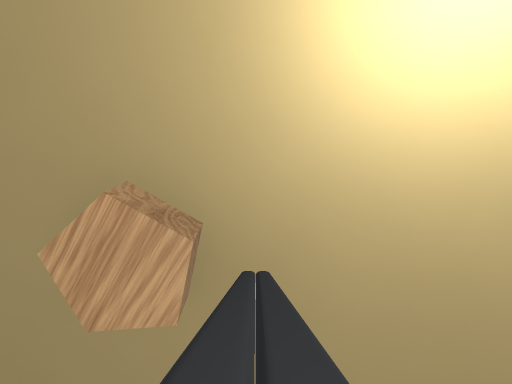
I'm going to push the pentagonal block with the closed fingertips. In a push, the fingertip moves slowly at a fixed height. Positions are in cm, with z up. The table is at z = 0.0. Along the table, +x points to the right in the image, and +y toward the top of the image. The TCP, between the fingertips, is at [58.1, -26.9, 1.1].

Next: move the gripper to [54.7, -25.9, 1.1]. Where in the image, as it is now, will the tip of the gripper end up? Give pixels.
[152, 254]

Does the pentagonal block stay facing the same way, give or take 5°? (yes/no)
no
